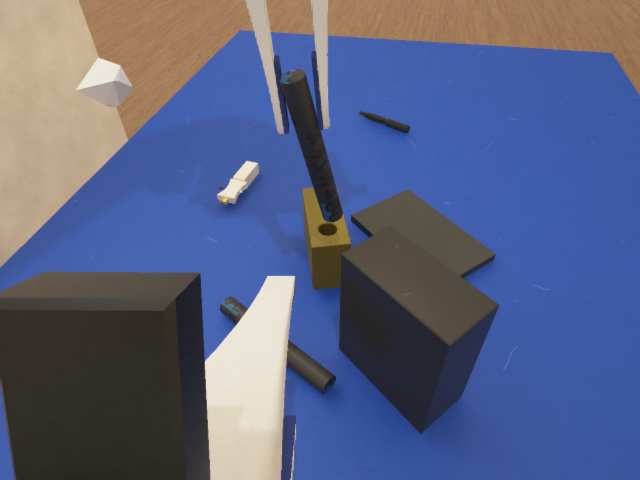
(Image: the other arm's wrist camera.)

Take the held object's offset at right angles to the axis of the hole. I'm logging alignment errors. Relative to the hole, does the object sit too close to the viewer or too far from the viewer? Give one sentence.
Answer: It sits too close to the viewer.
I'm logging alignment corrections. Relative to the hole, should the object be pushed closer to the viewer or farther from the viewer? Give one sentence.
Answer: It should be pushed farther from the viewer.
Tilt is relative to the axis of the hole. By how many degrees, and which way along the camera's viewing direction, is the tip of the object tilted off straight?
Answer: 5° away from the camera
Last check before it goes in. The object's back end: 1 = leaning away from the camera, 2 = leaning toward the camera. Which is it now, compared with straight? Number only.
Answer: 2
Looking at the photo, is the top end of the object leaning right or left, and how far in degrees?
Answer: Left, 12°
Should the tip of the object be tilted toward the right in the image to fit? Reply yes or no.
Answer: no
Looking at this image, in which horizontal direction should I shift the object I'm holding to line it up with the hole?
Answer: To the left.
